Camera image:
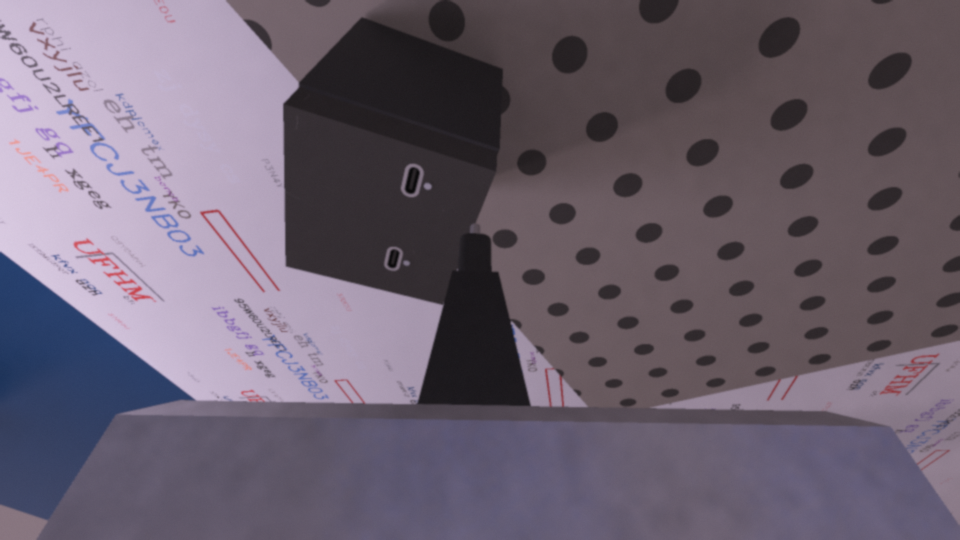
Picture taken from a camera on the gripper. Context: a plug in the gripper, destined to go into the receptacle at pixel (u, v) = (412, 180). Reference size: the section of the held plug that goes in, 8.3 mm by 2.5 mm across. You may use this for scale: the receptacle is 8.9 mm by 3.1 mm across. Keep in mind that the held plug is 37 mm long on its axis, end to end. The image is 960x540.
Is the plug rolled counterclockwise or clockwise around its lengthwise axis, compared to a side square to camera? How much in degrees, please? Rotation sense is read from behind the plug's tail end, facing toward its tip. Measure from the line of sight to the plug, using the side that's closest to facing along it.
1° clockwise
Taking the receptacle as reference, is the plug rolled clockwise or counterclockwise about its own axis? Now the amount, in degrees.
16° counterclockwise
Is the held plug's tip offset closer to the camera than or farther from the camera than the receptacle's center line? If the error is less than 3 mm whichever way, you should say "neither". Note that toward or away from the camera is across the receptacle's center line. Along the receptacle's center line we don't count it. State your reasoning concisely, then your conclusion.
Tip at (475, 235), receptacle at (412, 180)
Gap along the axis ≈ 15.3 mm
Pushed straight in, it lands at (478, 200)
Its miss has a component of 4.6 px farther from the camera
Scale that way ≈ 3.03 px/mm
Offset = 4.6 / 3.03 = 1.5 mm
Final answer: neither
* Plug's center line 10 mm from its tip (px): (474, 263)
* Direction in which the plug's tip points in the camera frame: [0.00, -0.72, 0.70]
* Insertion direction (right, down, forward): [0.04, -0.70, 0.71]
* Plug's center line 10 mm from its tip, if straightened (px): (472, 262)
